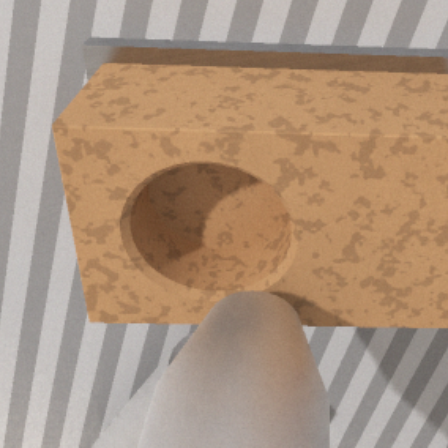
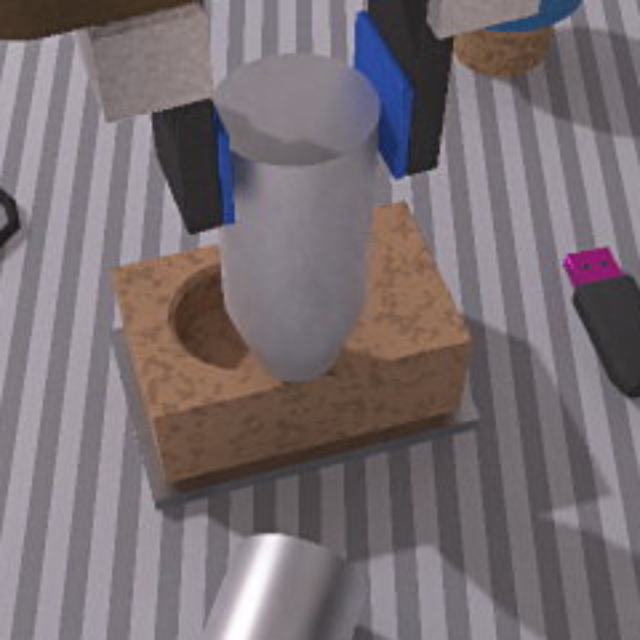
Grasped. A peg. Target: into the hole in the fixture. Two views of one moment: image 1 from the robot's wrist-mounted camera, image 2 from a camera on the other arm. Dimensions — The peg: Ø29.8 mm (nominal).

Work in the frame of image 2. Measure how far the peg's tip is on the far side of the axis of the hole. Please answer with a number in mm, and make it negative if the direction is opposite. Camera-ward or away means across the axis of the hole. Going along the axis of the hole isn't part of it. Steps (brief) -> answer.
Image 2: tip at (296, 349), hole at (239, 313)
Image 1: tip at (253, 326), hole at (209, 235)
Let g be the gap along the axis, d the offset away from image 2's camera, and s the offset to the right in image 2
s ≈ 12.4 mm
In image 2 it looks -8.8 mm out along the axis: 0.65 g + 0.76 d - 0.03 s = -8.8
In image 1 it looks 14.7 mm out along the axis: 0.66 g - 0.75 d - 0.02 s = 14.7
Solving: g = 5.1 mm, d = -15.4 mm
=> -15.4

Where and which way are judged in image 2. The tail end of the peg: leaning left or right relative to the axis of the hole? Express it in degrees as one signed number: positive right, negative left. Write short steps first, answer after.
Tip at (296, 349)
50 mm back along its center line: (294, 171)
If it were straight, that would be at (293, 176)
The difference has a component of 0.8 px right
At about 5.48 px/mm, that's 0.8 / 5.48 = 0.1 mm
Its tail end leans asin(0.1 / 50) = 0° that way
=> 0

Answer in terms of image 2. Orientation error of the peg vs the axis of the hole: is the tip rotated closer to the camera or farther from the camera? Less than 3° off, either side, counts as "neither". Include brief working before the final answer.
If it were straight, the peg would be seen about 39° from end-on
It's seen about 40° from end-on
Its tail end leans 40 - 39 = 1° farther from the camera, so its tip points closer to the camera
=> neither

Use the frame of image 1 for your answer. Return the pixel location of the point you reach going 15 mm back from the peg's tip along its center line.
(243, 393)

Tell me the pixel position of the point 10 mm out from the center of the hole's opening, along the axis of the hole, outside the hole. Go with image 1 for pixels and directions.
(199, 273)

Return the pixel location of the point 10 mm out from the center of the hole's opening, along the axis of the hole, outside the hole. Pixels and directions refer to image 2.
(237, 284)

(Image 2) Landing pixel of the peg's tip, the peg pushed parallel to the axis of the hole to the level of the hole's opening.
(296, 363)

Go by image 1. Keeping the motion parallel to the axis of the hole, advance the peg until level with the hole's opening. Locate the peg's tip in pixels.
(256, 306)

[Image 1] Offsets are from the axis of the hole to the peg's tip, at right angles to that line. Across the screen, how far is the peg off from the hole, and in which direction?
11.8 mm to the right

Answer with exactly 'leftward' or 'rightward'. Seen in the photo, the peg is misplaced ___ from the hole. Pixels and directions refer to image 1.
rightward

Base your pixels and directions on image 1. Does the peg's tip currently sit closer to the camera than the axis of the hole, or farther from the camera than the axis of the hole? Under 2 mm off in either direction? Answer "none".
farther

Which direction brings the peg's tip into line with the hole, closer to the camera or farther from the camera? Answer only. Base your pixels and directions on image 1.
closer
